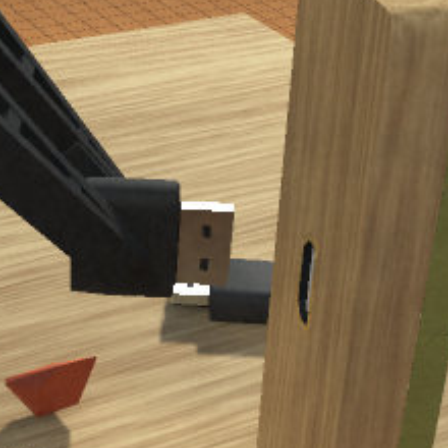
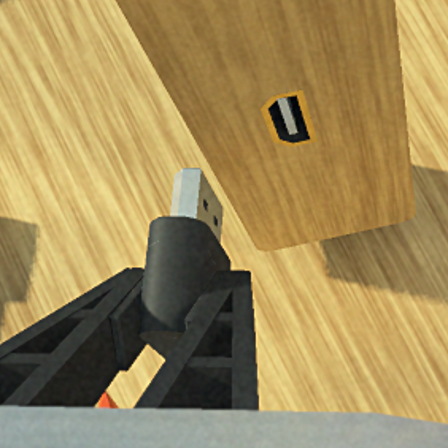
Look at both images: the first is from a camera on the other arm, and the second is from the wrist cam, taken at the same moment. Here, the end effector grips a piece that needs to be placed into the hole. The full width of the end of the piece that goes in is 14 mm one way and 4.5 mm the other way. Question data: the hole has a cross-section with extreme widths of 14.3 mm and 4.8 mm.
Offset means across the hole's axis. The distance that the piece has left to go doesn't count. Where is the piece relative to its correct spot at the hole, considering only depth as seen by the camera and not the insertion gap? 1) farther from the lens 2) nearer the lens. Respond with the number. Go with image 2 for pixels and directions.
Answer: 1
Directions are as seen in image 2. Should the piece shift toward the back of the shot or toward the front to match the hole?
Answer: Toward the front
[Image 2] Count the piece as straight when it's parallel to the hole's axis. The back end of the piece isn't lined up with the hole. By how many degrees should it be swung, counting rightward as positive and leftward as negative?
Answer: +15°
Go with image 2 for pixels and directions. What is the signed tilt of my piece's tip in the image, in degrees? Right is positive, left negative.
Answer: 15°
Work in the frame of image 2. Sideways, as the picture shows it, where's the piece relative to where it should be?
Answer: Too far left
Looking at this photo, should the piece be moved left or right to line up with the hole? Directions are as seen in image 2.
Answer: It should be moved right.
